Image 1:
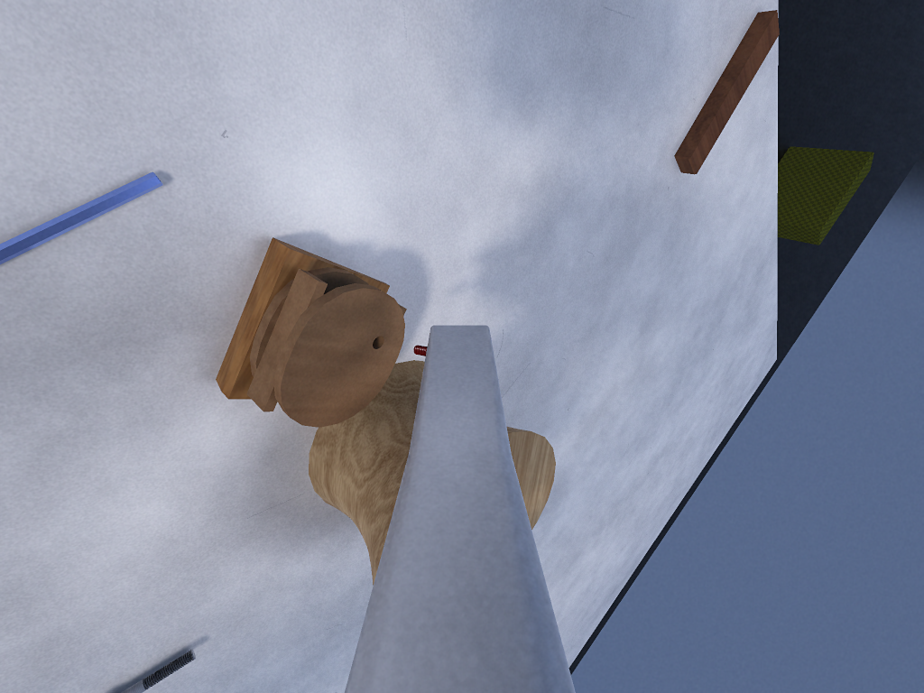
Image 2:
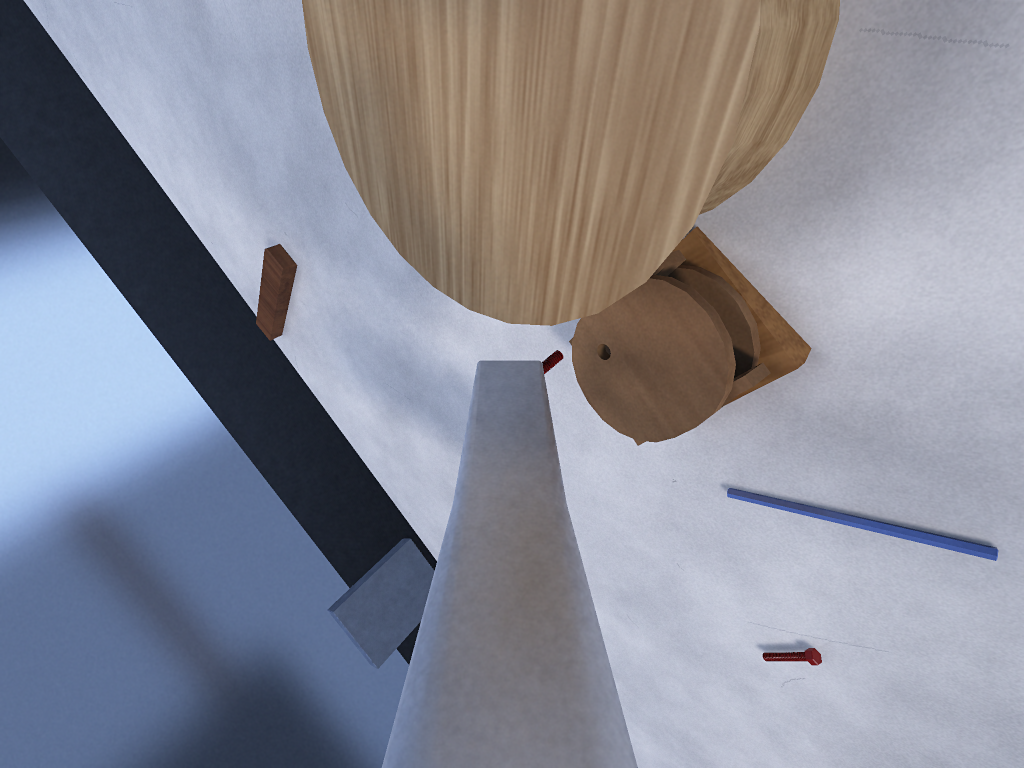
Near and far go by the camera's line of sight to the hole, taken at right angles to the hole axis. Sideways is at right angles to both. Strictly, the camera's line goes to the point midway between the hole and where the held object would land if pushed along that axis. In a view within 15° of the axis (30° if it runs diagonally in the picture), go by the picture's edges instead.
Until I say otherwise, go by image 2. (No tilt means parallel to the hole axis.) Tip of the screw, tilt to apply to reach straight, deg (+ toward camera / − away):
-15°
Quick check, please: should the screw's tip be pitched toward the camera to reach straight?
No
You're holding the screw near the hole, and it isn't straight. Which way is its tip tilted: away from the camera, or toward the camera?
toward
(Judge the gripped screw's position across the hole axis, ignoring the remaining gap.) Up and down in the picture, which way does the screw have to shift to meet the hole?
Down
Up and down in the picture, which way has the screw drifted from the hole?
Up
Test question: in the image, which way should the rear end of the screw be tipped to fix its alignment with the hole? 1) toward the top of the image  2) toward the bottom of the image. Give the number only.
1
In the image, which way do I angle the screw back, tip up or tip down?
Tip down
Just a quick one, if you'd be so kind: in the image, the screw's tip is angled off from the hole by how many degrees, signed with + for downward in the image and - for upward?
-14°
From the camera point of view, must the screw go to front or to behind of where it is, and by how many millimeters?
To front, 4.6 mm
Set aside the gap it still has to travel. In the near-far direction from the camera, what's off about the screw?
It's too far from the camera.
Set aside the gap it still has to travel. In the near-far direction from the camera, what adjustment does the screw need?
Move it nearer the camera.
